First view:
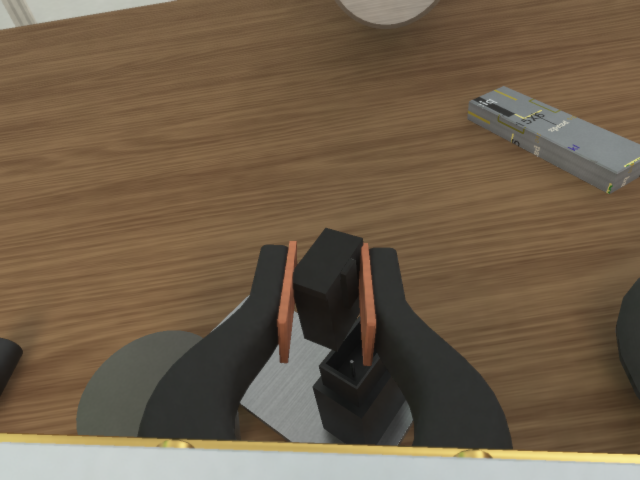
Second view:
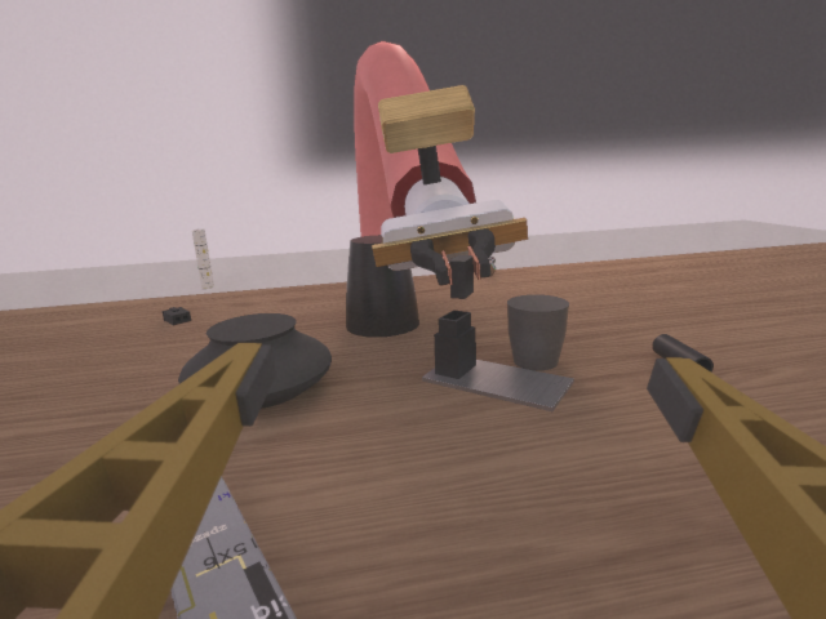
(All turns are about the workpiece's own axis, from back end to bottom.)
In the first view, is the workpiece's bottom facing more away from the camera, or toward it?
away
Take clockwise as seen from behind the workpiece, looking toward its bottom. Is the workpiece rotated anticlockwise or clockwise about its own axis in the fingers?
clockwise
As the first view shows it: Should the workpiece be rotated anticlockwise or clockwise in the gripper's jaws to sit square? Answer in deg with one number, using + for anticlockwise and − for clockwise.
27.3
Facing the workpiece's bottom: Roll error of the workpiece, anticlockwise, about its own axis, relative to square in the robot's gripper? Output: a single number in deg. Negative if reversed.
27.3
